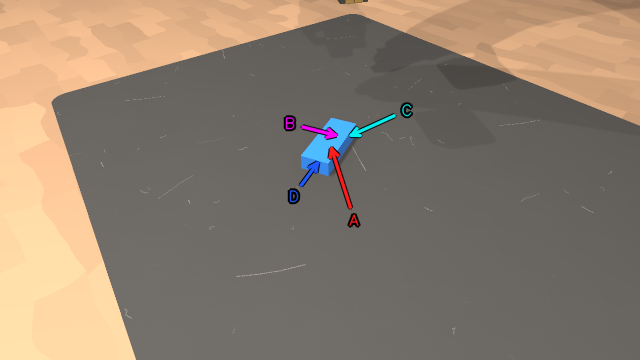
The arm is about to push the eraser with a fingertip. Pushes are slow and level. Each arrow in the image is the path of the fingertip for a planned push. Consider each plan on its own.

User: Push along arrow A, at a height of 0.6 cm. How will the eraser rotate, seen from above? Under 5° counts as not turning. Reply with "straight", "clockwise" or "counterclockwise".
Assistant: clockwise

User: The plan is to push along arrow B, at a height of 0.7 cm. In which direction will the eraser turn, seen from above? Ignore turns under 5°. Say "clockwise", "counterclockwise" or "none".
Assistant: clockwise
